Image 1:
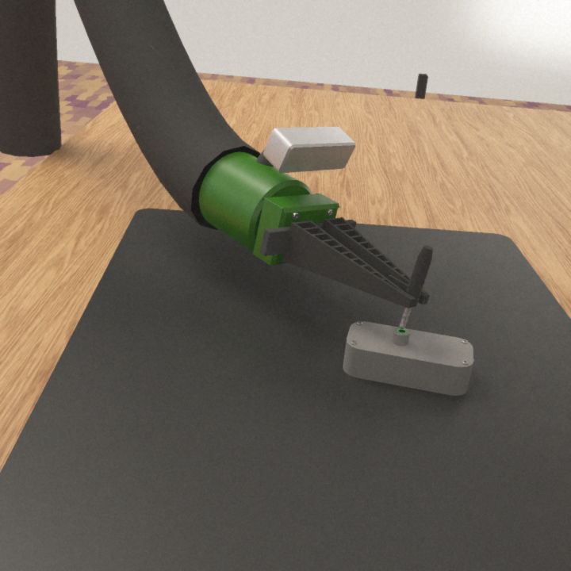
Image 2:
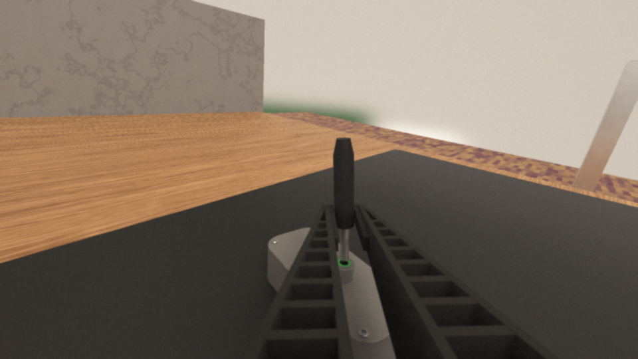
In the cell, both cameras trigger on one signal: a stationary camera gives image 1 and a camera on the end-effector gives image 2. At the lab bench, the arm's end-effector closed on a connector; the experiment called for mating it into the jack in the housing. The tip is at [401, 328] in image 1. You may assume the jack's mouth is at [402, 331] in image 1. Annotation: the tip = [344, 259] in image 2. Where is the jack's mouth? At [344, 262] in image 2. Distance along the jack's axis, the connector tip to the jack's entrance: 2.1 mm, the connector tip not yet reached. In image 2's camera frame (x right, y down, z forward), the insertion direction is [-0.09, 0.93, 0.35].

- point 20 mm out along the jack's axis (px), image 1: [406, 303]
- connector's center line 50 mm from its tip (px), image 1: [424, 257]
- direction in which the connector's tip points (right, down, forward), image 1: [-0.22, 0.89, 0.40]
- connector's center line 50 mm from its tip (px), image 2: [343, 155]
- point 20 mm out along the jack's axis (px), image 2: [349, 225]
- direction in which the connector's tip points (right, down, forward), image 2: [0.04, 0.96, 0.28]
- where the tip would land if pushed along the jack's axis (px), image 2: [344, 263]
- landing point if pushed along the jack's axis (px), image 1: [401, 330]
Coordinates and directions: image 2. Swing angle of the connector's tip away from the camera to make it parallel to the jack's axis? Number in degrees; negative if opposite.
2.7
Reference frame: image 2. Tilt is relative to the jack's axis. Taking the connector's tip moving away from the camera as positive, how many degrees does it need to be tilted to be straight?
2.7°
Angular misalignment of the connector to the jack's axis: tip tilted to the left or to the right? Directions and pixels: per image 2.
right
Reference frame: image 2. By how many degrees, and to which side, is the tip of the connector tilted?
7.9° to the right
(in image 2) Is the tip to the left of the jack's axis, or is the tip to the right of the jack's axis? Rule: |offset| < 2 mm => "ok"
ok
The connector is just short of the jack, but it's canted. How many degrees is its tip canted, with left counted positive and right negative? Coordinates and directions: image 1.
+7.6°
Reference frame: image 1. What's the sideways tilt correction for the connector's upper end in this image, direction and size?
Left, 7.6°
